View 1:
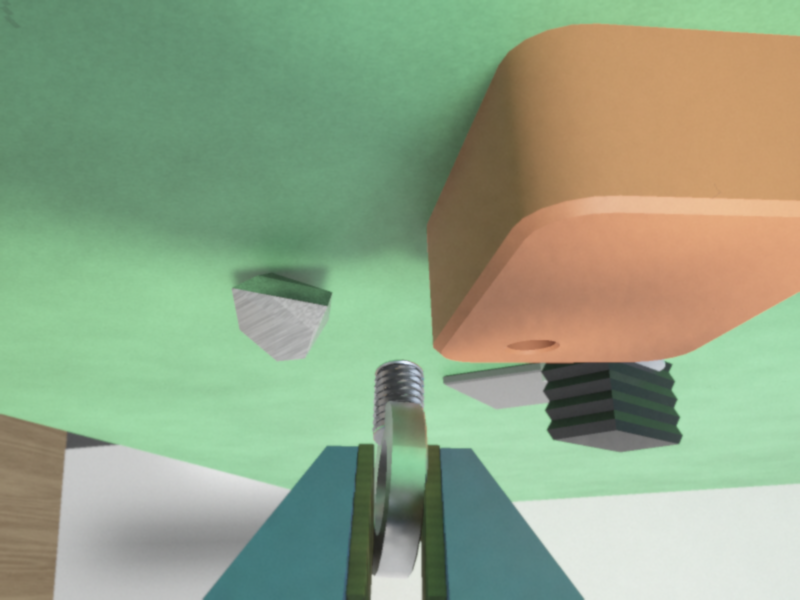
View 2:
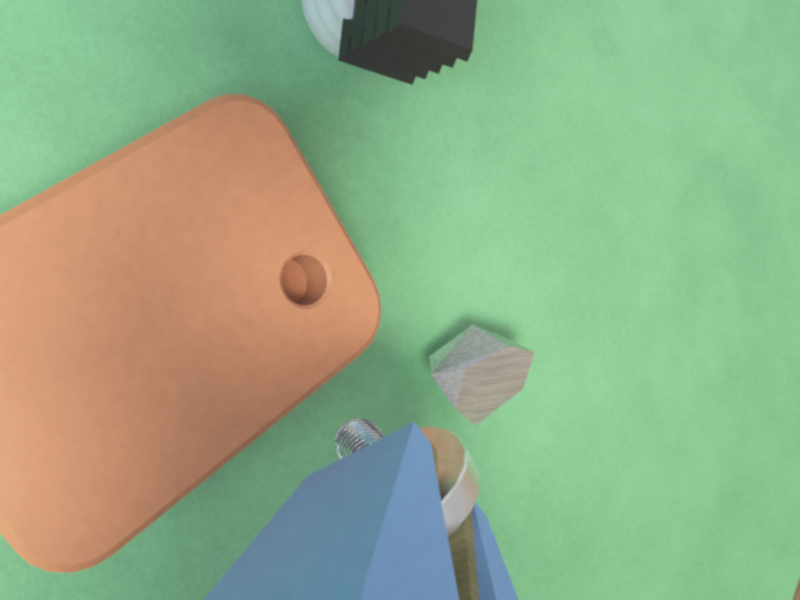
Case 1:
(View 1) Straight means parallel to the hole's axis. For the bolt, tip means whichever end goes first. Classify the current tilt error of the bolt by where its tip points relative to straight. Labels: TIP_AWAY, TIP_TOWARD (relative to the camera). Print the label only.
TIP_AWAY
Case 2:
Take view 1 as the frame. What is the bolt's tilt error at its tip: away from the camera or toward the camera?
The tip is off by 21° away from the camera.
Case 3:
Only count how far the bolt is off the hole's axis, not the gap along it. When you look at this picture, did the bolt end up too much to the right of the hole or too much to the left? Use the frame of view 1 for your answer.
left
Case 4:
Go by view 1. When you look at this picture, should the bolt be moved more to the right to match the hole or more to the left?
right
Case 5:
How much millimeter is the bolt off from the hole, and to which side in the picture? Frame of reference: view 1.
22.3 mm to the left
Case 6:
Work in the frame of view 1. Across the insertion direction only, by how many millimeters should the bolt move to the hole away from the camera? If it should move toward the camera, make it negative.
+15.9 mm
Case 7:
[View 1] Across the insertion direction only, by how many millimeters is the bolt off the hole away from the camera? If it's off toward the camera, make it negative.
-15.9 mm
